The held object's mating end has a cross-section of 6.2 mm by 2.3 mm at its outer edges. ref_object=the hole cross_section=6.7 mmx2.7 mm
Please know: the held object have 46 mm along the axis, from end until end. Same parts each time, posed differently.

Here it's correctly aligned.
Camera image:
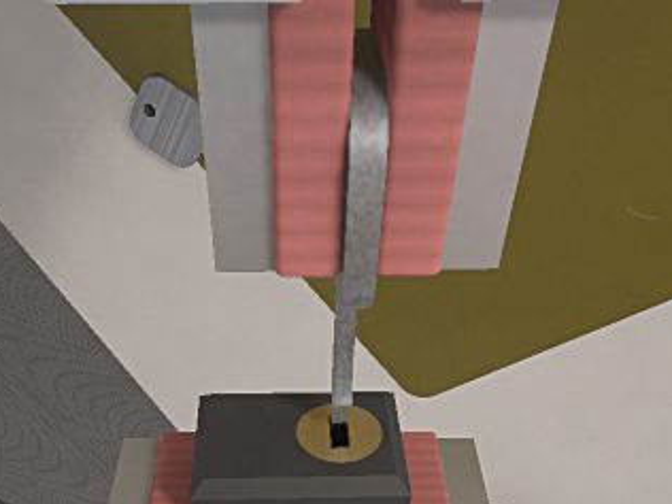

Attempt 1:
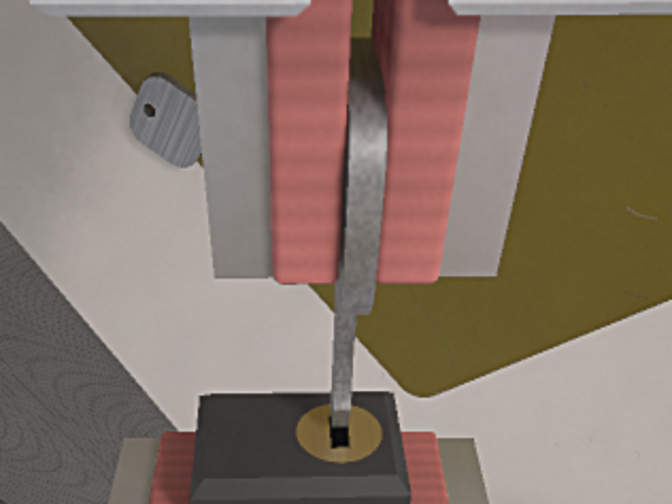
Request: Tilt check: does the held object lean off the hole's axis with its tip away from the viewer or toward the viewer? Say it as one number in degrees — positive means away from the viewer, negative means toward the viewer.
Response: 0
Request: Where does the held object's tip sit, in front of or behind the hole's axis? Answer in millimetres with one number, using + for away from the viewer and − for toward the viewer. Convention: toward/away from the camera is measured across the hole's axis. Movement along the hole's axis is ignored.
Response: 0
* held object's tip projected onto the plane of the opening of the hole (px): (339,431)

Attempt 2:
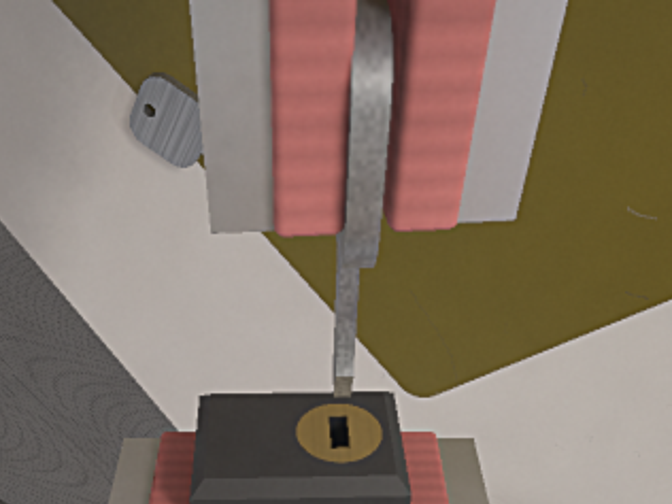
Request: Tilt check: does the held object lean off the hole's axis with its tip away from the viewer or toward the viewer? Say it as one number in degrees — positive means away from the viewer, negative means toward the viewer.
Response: 0
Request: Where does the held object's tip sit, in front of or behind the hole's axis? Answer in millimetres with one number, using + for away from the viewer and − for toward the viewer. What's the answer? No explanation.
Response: 0
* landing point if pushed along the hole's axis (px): (339,431)
